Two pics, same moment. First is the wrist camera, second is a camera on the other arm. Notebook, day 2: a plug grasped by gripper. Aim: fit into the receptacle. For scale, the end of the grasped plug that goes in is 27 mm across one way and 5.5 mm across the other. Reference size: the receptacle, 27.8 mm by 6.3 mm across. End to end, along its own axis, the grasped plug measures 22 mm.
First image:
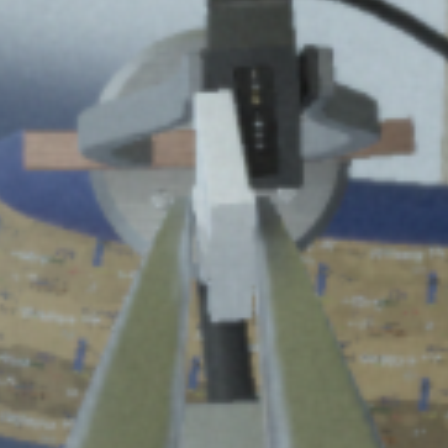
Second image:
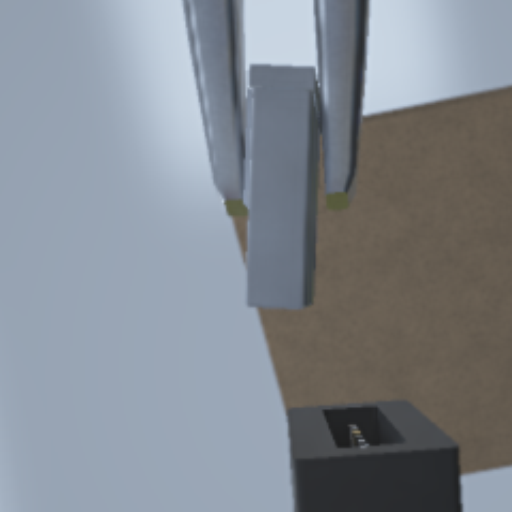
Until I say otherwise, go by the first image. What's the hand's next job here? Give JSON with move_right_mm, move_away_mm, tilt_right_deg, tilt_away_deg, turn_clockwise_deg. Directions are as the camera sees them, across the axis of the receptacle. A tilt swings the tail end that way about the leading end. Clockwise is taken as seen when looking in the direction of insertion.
{"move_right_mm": 7.1, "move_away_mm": 7.1, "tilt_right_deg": -6, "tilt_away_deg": 1, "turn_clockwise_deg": -4}
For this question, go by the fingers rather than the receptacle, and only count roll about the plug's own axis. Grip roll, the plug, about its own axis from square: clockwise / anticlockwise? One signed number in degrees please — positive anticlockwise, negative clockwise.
0.1
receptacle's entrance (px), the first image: x=258, y=124
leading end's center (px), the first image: x=213, y=152
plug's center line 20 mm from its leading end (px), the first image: x=229, y=254
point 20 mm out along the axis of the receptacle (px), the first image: x=262, y=217
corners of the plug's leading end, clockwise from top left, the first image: x=194, y=91, x=232, y=89, x=231, y=204, x=197, y=207
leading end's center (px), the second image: x=283, y=306
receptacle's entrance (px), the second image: x=359, y=424
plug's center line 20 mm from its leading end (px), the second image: x=290, y=115
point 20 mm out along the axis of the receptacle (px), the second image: x=347, y=224
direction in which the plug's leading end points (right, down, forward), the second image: [-0.04, 1.00, 0.07]
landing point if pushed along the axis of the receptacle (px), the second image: x=291, y=419
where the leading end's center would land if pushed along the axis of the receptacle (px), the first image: x=213, y=96
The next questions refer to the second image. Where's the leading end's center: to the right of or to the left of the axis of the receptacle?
left
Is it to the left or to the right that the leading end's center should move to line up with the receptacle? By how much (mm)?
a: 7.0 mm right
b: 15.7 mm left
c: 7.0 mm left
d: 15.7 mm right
a
